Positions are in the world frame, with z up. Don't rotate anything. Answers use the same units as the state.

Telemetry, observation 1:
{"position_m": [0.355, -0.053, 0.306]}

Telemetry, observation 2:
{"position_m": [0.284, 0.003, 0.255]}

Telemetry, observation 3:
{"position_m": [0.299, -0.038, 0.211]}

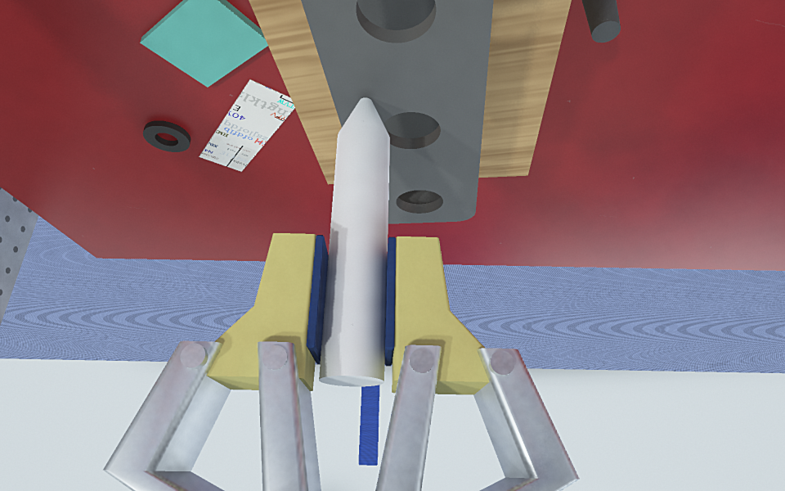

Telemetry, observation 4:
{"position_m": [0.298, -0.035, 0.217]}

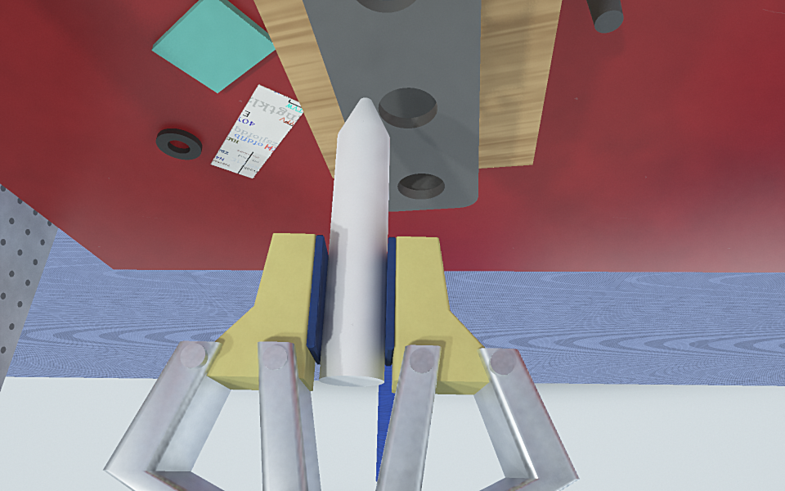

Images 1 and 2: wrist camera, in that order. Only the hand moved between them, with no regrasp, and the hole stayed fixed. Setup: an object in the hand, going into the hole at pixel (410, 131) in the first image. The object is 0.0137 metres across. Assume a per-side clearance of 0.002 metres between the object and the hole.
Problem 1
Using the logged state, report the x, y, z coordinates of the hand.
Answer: [0.298, -0.035, 0.217]
